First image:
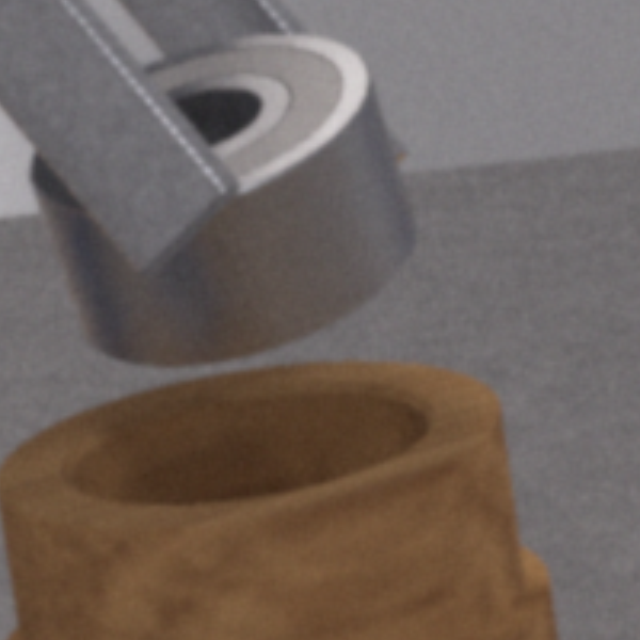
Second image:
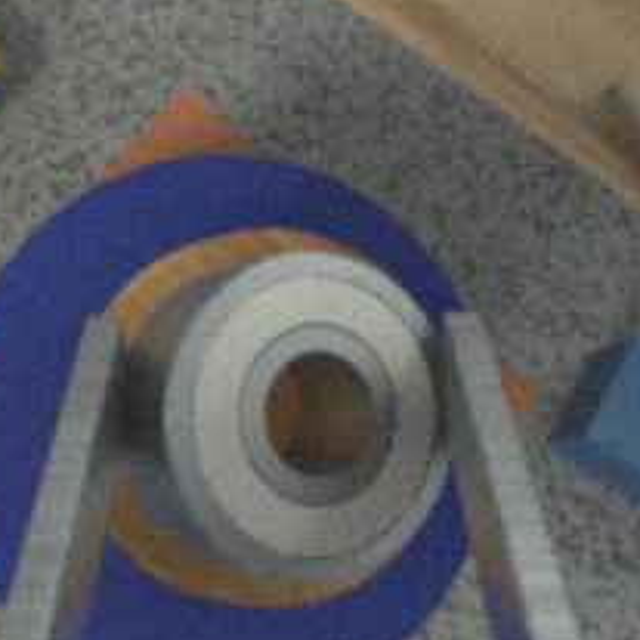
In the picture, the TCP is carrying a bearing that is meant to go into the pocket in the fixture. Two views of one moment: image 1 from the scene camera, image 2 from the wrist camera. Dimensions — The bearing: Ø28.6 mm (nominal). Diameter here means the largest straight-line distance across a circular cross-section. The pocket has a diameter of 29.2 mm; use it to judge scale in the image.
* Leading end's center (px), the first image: [247, 271]
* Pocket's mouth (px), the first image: [248, 440]
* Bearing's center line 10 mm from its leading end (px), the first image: [213, 165]
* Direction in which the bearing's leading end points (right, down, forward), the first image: [0.25, 0.87, 0.42]
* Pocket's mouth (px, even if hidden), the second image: [276, 410]
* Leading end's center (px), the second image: [253, 409]
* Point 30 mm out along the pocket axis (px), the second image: [344, 404]
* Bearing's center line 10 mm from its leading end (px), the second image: [298, 412]
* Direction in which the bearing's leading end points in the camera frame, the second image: [-0.41, 0.16, 0.90]
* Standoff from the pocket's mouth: 13 mm
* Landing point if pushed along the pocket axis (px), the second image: [233, 411]
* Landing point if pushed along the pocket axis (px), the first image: [270, 421]
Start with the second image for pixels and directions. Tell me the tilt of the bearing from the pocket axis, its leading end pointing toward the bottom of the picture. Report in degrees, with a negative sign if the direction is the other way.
-2.3
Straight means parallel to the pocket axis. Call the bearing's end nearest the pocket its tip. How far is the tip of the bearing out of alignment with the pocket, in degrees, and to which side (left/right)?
14.8 degrees, left
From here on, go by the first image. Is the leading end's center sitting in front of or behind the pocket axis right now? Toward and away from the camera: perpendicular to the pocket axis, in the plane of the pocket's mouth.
Behind
